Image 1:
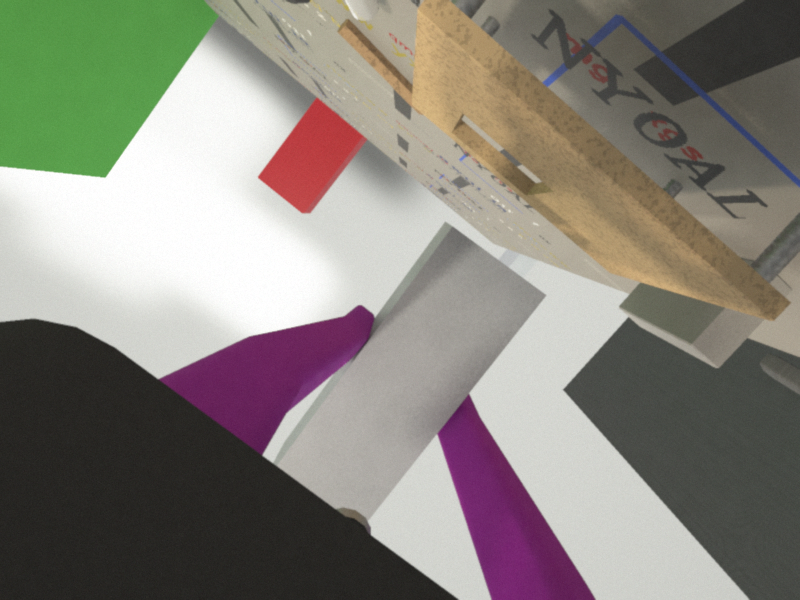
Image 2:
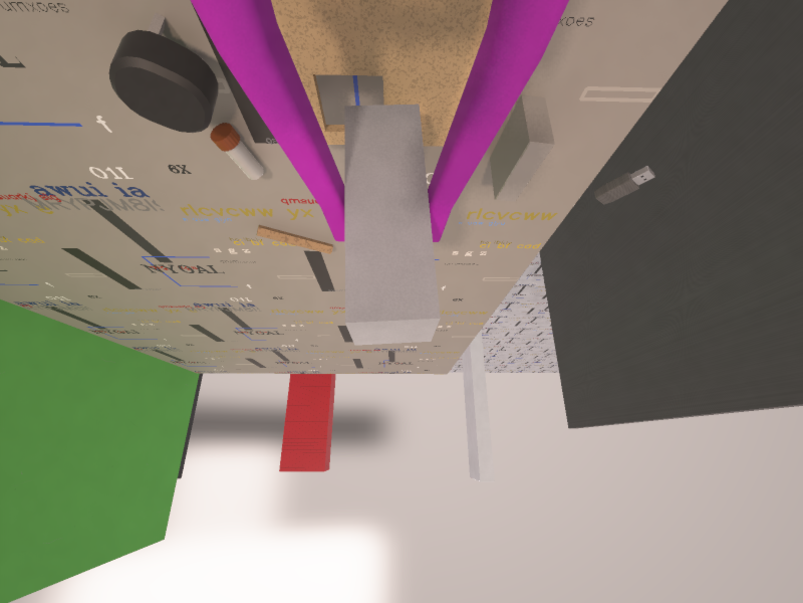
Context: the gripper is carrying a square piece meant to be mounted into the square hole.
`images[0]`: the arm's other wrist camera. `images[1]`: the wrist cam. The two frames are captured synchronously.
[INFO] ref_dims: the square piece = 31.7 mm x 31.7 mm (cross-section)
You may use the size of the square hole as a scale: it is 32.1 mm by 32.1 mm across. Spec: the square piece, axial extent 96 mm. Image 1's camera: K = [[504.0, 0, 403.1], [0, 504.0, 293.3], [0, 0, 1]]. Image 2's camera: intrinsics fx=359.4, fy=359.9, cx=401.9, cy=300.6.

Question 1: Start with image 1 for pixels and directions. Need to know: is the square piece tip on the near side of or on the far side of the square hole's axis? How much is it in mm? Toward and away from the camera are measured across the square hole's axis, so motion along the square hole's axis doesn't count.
near side, 2 mm
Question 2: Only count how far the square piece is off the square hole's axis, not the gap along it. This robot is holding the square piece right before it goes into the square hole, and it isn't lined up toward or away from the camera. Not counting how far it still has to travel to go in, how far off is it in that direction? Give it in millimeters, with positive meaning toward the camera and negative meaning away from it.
+2 mm
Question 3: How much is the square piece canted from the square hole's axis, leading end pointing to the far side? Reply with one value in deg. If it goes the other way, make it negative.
-2
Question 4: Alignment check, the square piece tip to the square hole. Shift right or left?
left
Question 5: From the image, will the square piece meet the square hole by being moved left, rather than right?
Yes
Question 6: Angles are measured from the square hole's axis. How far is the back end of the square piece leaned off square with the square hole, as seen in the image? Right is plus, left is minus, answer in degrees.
3°
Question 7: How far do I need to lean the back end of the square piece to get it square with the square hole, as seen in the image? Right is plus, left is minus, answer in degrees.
-3°
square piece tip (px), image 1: (491, 254)
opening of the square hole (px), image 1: (497, 159)
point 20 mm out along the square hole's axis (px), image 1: (454, 212)
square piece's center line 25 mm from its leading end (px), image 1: (441, 320)
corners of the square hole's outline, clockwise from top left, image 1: (462, 113), (554, 191), (525, 195), (451, 132)
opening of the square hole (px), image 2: (351, 105)
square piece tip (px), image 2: (383, 134)
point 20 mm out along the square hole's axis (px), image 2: (349, 136)
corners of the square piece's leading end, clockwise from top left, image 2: (344, 105), (419, 104), (415, 157), (352, 159)
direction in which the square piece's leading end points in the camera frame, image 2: [-0.06, -0.94, 0.35]
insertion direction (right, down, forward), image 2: [0.00, -0.93, 0.38]
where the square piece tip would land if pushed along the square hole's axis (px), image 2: (383, 98)
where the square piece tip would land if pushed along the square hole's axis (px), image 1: (542, 193)
